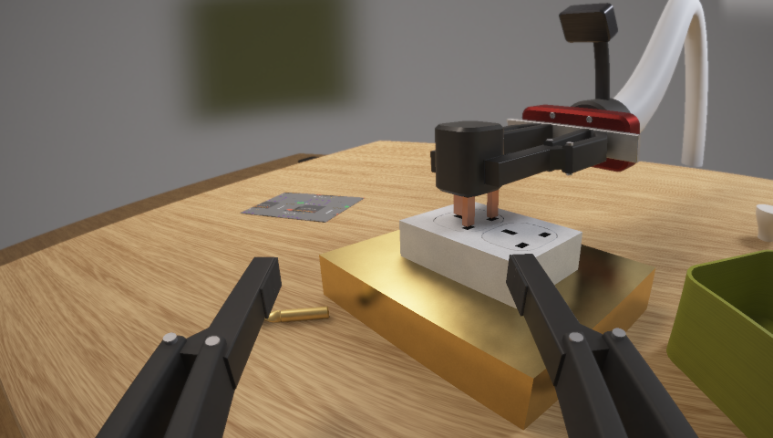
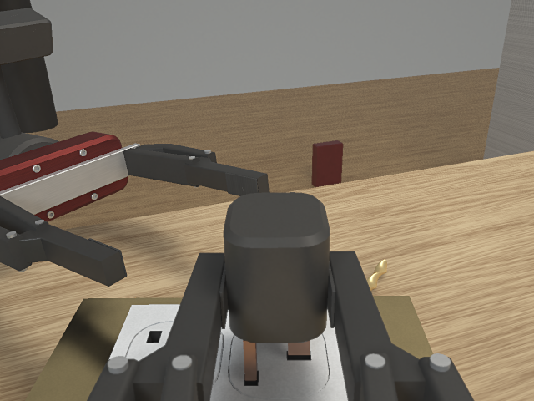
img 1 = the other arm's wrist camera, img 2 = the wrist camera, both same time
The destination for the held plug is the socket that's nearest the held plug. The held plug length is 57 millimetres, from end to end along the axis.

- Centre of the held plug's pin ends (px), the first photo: [469, 217]
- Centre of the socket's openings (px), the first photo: [469, 219]
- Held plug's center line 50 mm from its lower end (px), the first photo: [469, 135]
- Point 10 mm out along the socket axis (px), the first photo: [469, 203]
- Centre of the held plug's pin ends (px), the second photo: [278, 352]
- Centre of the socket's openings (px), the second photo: [278, 355]
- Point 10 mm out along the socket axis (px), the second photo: [278, 334]
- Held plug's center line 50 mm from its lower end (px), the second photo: [276, 232]
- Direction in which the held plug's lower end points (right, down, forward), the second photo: [0.02, 0.90, 0.43]
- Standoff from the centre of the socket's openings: 1.4 mm
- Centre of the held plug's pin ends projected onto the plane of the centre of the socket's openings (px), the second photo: [278, 355]
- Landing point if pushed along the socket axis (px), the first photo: [468, 219]
